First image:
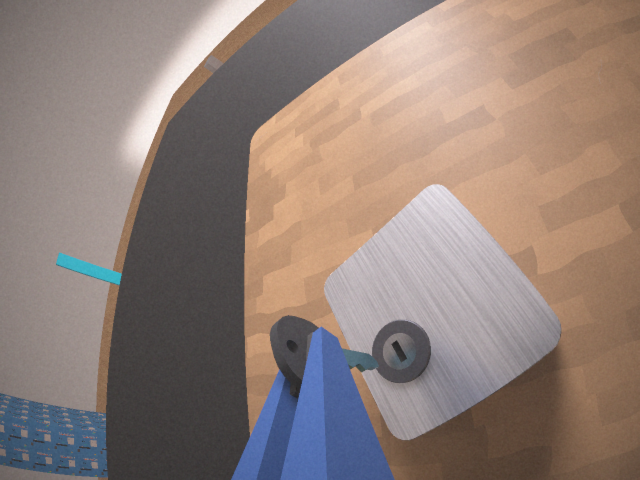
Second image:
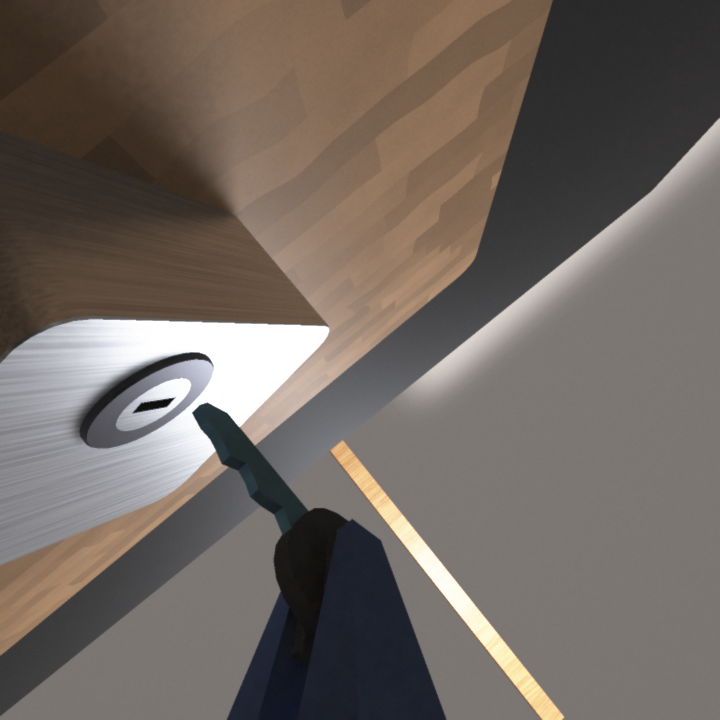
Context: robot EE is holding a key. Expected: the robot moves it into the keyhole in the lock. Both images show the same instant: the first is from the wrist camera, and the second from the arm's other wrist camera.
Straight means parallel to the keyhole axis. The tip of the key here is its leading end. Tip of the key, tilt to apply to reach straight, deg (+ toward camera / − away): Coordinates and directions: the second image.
-5°

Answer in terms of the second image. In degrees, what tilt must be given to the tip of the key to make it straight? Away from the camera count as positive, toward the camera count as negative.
+5°

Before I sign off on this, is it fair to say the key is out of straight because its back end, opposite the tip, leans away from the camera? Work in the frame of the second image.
Yes

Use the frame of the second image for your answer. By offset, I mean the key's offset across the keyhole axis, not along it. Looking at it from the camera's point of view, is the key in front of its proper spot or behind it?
front

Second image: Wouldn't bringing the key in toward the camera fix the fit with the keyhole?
No

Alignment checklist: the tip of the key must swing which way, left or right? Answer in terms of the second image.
right

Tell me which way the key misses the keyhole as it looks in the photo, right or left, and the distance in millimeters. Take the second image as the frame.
Right, 5.3 millimeters

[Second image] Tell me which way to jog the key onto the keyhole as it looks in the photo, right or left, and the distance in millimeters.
Left, 5.3 millimeters
